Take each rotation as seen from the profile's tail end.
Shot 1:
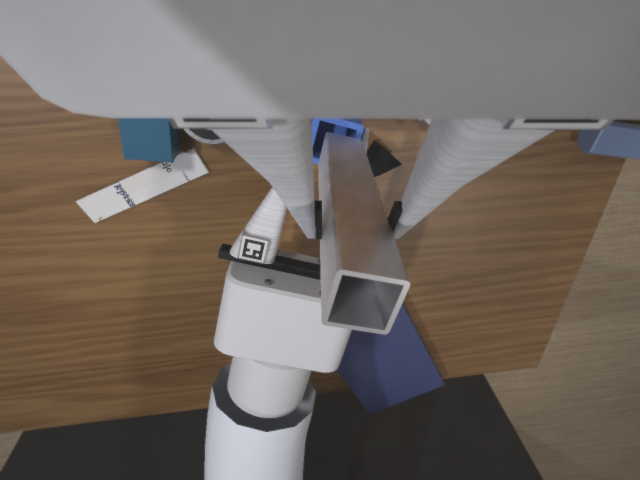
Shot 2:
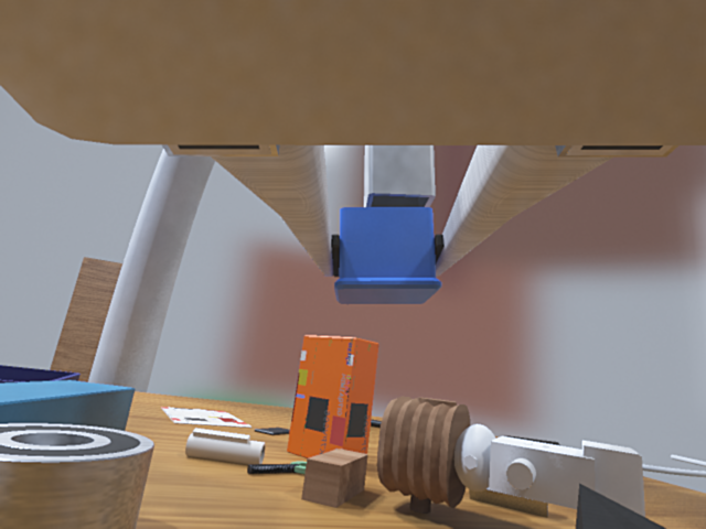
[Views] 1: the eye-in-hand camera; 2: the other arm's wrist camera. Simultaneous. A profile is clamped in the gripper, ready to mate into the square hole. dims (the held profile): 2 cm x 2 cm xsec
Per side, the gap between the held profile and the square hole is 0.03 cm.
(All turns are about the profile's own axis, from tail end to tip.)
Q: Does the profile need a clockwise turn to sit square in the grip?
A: no

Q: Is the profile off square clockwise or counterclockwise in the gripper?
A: clockwise
